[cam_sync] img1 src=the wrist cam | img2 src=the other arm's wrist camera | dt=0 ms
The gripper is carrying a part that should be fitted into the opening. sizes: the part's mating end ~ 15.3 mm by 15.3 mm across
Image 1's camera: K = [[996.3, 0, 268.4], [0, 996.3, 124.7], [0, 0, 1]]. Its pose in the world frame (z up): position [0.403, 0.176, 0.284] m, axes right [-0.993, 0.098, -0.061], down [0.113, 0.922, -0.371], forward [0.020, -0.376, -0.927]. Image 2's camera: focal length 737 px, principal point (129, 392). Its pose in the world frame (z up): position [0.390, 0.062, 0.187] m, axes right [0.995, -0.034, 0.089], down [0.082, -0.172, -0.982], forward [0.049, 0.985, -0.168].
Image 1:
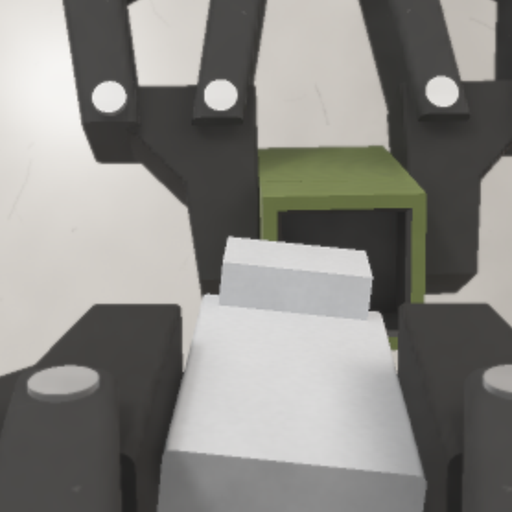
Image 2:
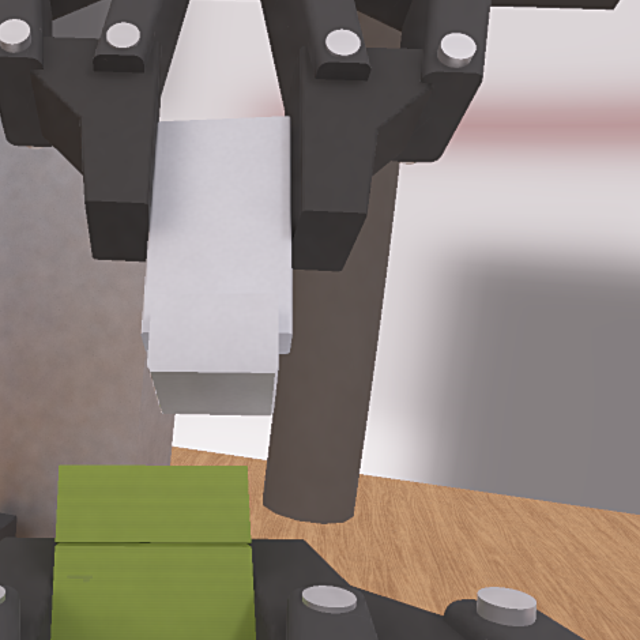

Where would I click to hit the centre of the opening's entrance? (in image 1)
(344, 274)
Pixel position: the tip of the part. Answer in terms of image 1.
(289, 307)
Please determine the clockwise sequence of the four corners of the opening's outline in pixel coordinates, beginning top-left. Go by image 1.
(282, 215), (407, 212), (405, 332), (283, 335)
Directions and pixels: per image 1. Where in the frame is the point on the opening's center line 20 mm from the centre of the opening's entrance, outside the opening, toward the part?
(367, 332)
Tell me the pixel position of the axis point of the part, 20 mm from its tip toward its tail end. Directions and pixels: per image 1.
(290, 380)
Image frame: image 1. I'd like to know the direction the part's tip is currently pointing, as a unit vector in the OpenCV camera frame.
[0.02, -0.16, 0.99]
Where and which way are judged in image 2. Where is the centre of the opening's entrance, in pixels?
(152, 488)
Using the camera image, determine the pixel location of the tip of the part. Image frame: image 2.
(214, 395)
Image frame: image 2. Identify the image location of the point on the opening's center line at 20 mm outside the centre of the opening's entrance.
(152, 338)
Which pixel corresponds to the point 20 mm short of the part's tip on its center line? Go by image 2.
(218, 258)
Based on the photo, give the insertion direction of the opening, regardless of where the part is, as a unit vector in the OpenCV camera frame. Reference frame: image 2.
[-0.01, 0.93, -0.37]
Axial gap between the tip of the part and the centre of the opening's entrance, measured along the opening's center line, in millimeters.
12.0 mm
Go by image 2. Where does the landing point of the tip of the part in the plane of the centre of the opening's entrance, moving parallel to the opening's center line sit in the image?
(217, 488)
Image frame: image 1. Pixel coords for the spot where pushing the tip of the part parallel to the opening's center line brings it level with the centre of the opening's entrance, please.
(283, 274)
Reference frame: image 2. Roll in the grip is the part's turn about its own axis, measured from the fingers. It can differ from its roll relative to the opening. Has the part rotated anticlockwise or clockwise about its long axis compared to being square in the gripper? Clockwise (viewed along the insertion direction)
Clockwise
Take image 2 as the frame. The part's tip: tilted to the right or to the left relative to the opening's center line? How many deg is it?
4° left
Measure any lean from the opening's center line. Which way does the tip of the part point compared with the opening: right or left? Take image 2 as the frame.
Left
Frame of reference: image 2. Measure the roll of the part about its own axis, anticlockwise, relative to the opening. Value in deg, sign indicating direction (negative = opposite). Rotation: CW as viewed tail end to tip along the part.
-6
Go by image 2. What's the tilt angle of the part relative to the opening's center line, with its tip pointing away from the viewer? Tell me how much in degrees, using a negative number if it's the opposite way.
0
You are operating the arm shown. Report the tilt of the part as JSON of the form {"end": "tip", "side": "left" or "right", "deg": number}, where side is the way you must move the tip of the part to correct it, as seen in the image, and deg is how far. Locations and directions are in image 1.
{"end": "tip", "side": "left", "deg": 4}
